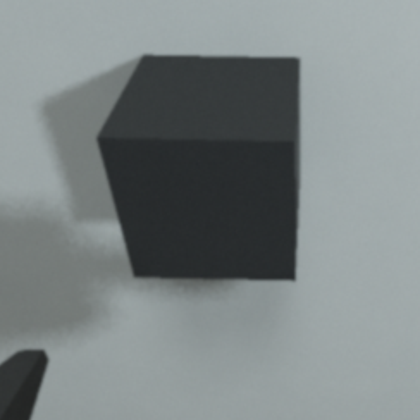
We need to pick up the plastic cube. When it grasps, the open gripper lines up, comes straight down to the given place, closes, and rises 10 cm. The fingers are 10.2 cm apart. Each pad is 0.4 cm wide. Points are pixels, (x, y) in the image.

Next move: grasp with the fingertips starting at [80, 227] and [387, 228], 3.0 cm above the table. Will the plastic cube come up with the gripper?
Yes.
